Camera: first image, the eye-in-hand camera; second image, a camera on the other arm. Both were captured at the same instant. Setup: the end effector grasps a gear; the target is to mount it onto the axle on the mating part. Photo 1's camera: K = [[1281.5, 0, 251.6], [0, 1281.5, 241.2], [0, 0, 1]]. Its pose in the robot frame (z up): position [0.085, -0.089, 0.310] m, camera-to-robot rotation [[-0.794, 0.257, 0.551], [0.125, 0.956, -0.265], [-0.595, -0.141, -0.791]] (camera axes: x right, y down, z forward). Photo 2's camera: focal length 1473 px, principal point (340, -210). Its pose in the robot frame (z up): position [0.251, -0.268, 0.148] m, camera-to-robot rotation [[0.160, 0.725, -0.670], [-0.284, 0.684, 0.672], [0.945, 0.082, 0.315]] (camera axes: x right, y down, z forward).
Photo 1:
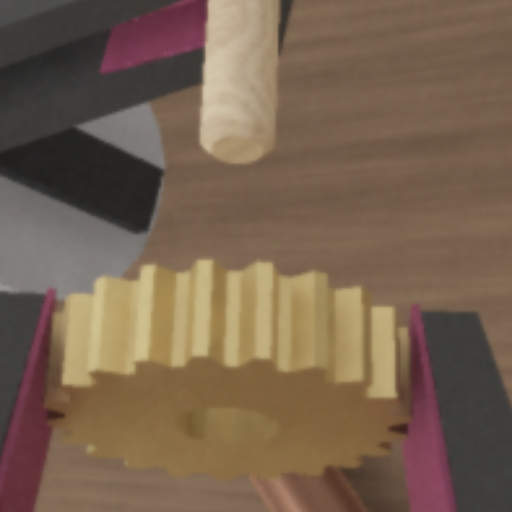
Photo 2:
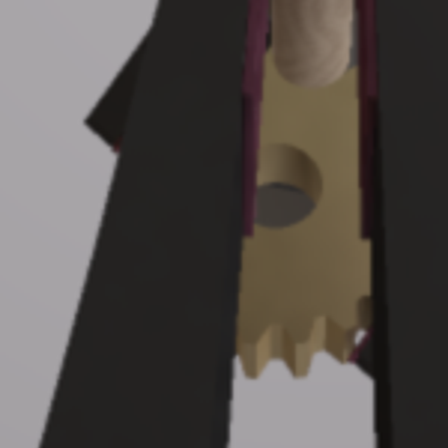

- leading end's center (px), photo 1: (230, 339)
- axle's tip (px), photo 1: (237, 150)
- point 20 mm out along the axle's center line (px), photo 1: (229, 312)
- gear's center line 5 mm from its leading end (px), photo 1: (228, 382)
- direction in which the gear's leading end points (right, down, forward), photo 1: [0.03, -0.89, 0.46]
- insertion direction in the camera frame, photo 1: [0.03, -0.89, 0.46]
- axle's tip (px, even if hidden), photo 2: (310, 61)
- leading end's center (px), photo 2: (276, 184)
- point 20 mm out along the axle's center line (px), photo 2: (308, 151)
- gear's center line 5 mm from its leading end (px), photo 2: (276, 204)
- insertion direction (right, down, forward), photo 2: [0.03, -0.68, -0.73]
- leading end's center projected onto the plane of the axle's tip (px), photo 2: (275, 92)
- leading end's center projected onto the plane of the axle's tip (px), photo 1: (237, 175)

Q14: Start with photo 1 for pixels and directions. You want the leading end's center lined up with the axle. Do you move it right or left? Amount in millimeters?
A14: 0.2 mm left

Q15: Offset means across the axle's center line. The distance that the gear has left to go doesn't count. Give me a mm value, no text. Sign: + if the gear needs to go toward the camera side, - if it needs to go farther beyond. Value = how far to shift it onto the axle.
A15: 5.6
